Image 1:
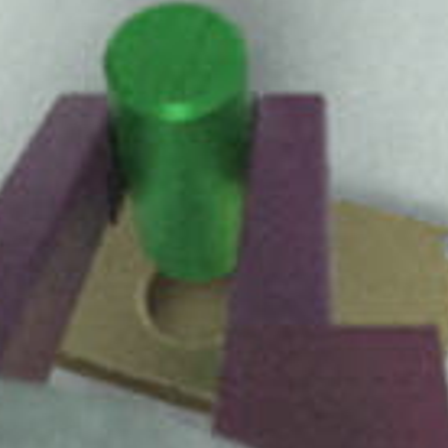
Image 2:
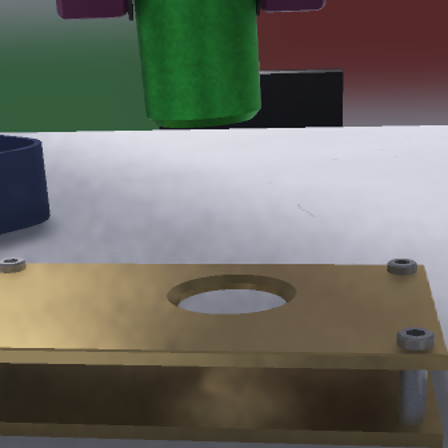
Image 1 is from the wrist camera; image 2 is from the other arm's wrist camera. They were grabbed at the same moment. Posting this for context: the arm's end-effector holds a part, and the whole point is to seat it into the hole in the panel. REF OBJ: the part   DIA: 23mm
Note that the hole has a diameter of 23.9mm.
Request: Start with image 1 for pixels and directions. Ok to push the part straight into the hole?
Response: No. Tilt the part's top 2 deg left, pivoting on its bottom. Shift the part 3.3 mm left and 3.1 mm away from the camera. Then push it straight in.
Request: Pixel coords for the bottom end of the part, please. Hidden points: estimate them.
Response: (196, 233)
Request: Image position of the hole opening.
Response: (194, 293)
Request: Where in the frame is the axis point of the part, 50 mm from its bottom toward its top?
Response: (179, 96)
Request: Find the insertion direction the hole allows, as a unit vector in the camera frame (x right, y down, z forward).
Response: [0.00, 0.56, 0.83]
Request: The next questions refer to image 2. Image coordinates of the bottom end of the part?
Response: (204, 120)
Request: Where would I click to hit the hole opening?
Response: (231, 293)
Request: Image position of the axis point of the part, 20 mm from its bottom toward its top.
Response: (195, 10)
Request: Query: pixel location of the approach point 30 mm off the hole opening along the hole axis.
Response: (226, 149)
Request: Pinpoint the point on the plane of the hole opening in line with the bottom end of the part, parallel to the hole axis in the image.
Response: (211, 291)
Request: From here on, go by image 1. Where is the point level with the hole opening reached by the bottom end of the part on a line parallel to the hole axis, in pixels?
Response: (210, 301)
